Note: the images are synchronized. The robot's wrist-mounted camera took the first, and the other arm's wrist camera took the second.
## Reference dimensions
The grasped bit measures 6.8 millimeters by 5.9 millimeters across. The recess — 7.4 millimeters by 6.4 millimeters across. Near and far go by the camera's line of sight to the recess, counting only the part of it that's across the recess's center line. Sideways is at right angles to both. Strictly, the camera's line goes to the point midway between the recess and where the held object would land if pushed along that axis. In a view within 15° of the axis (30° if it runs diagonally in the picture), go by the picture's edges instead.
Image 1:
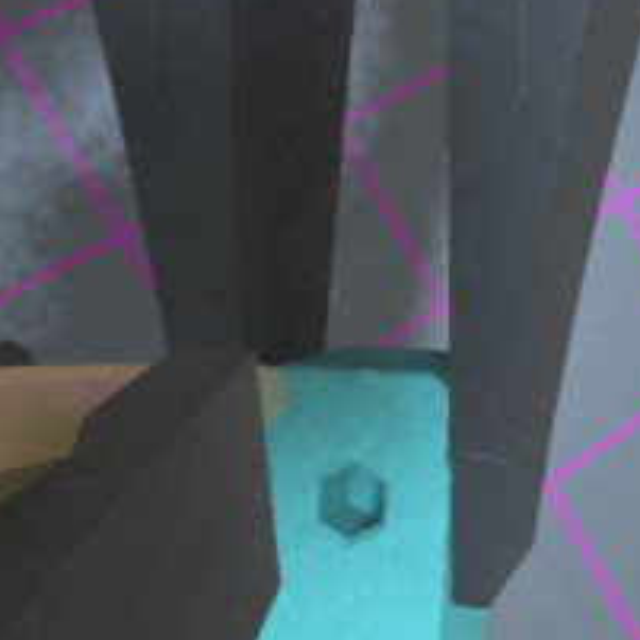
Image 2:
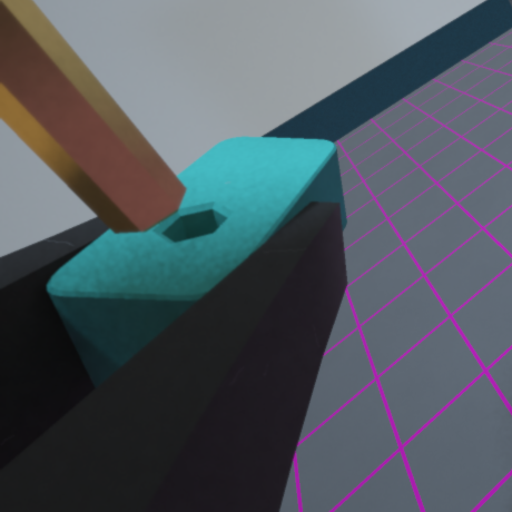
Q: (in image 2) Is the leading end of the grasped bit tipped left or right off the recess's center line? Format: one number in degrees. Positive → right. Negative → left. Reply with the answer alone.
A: 17.0

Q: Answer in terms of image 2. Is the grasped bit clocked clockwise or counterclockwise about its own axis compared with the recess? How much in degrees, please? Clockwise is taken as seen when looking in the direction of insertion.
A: Counterclockwise, 21.0°

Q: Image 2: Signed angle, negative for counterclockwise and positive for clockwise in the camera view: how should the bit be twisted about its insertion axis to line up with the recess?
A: 21.0°

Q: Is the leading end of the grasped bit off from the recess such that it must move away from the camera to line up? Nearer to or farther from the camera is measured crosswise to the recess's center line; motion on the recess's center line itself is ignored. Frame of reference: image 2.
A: Yes

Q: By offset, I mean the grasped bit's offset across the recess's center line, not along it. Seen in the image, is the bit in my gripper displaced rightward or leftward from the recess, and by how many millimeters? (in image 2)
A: Leftward, 3.2 mm
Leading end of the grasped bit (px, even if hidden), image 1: [250, 397]
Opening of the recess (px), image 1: [348, 503]
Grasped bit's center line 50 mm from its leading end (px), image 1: [103, 422]
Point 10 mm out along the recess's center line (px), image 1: [304, 530]
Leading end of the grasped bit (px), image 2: [154, 213]
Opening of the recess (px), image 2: [194, 221]
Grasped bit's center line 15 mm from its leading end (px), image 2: [42, 88]
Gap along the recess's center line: 10.0 mm
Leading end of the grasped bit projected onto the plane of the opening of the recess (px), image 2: [180, 288]
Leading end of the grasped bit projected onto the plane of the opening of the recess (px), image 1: [297, 380]

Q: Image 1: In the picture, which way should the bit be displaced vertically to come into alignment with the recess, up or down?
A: Down

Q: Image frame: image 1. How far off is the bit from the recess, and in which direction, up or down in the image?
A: 13.0 mm up
